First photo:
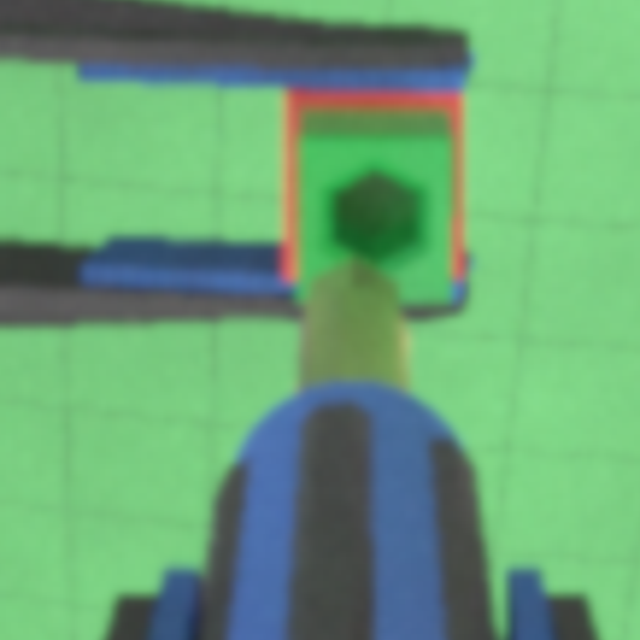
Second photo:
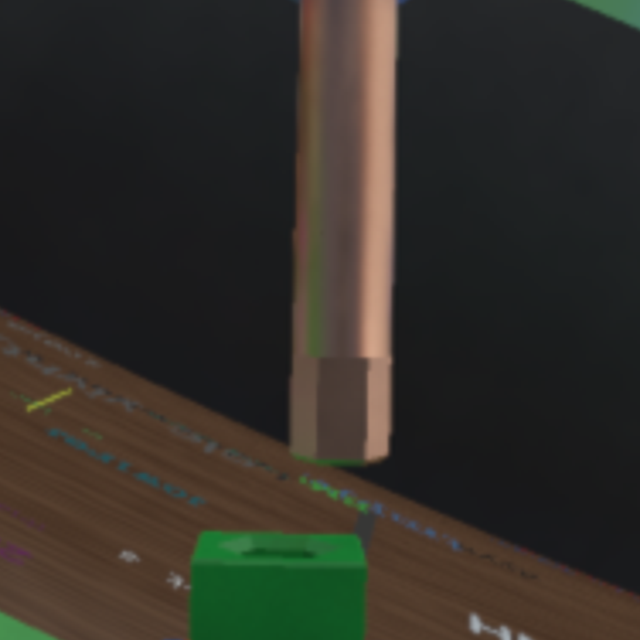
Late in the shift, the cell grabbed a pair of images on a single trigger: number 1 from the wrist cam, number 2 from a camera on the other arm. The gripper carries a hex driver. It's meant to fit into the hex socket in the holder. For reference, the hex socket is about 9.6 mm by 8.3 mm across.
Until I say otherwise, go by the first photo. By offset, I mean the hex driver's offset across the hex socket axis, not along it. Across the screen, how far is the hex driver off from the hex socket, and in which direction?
2.2 mm to the left
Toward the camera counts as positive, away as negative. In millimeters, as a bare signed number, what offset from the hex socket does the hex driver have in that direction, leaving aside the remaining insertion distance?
-5.4
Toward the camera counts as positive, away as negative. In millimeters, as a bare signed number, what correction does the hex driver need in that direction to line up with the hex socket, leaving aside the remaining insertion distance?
5.4
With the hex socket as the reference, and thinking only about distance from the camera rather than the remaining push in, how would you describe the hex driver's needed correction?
Closer to the camera
